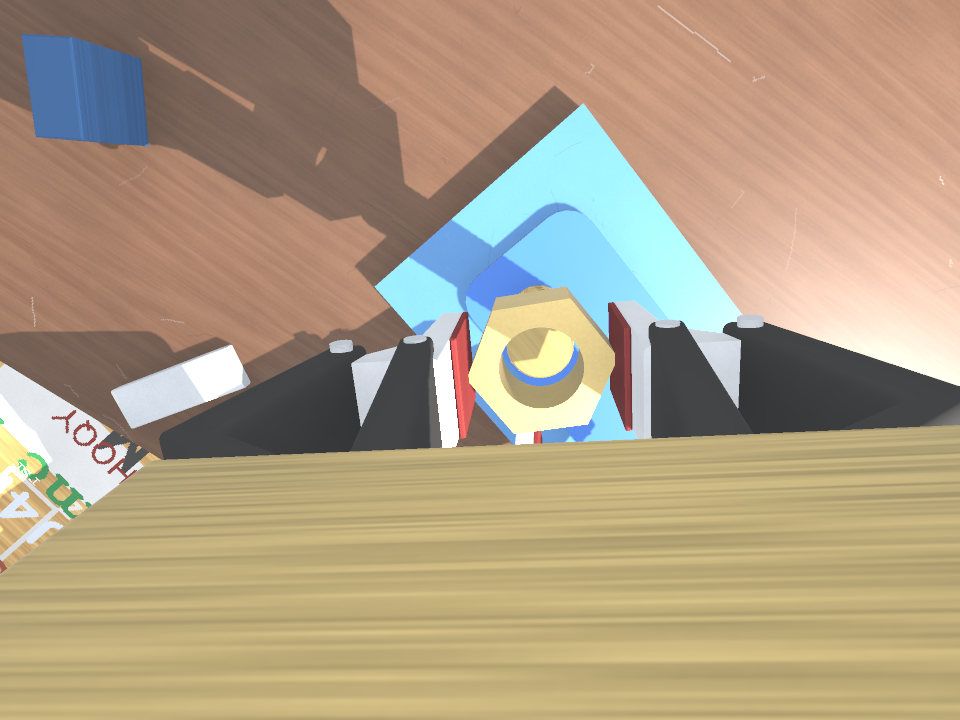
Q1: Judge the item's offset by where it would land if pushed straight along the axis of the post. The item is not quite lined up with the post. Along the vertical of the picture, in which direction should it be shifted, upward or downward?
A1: Downward
